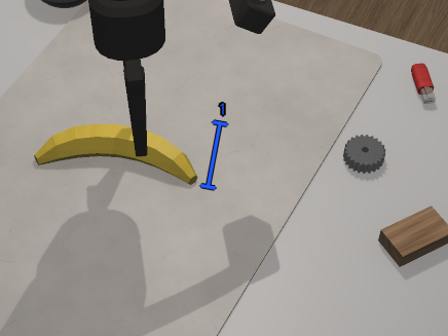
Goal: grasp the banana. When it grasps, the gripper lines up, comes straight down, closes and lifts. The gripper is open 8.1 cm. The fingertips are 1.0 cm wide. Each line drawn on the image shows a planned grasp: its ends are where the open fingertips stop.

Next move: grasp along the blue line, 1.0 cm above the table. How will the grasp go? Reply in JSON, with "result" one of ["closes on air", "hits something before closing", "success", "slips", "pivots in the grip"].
{"result": "closes on air"}
